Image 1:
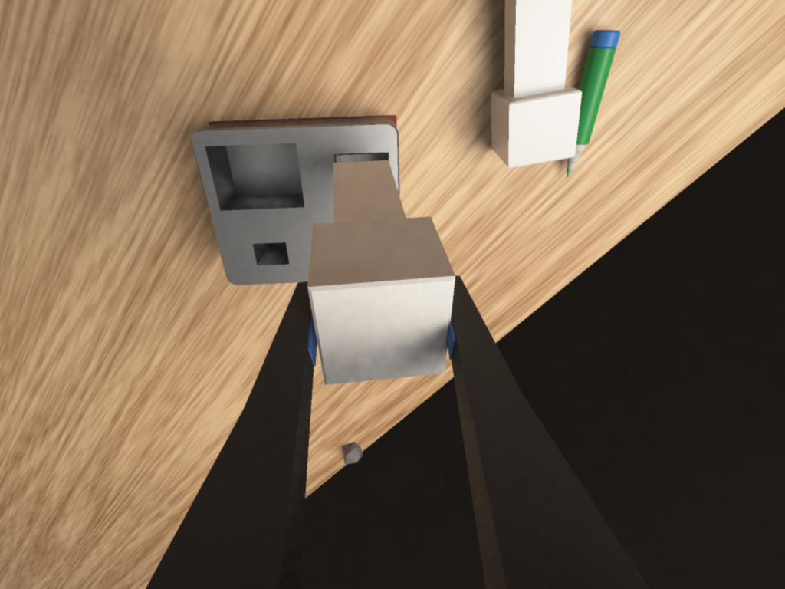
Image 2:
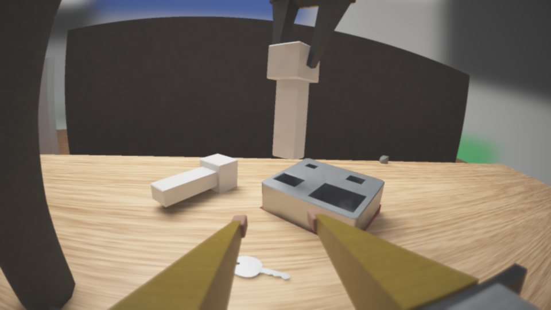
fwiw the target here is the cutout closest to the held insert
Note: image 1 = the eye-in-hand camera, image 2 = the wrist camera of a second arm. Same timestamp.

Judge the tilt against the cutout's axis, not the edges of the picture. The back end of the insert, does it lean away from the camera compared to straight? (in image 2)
Yes
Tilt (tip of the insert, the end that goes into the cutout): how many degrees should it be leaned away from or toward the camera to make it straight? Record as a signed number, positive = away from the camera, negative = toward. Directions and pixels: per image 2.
10°
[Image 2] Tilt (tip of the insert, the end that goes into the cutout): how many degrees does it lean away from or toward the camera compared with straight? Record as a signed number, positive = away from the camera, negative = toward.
-10°
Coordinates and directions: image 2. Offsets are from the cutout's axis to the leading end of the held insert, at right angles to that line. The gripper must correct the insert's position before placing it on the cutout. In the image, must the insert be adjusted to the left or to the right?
To the right
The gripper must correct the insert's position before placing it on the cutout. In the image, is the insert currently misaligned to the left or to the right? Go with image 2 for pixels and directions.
To the left
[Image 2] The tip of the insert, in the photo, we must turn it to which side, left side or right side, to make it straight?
right
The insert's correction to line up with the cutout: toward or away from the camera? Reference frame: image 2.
Away
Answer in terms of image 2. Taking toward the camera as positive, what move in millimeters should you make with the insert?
-2.7 mm
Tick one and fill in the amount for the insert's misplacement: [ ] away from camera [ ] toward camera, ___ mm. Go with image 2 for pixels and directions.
Toward camera, 2.7 mm
